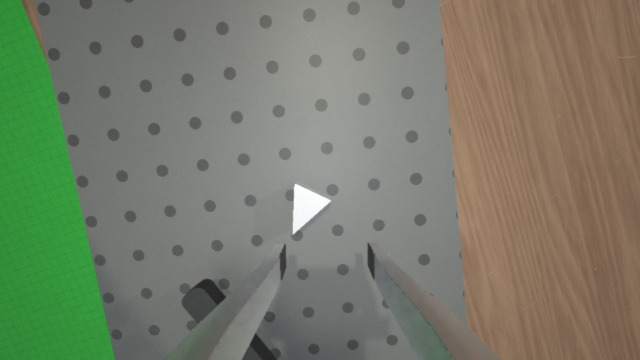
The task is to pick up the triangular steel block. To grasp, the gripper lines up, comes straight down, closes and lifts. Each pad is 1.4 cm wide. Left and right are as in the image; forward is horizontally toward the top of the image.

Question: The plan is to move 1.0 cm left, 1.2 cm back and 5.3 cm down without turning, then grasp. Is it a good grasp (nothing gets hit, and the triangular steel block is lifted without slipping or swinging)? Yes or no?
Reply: No

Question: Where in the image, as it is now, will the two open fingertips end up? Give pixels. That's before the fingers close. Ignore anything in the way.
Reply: (284, 243) and (343, 242)

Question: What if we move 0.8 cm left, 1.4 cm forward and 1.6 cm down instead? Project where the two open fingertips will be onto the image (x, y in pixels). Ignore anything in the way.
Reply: (277, 226) and (351, 225)

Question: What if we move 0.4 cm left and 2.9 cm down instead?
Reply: (287, 239) and (355, 238)
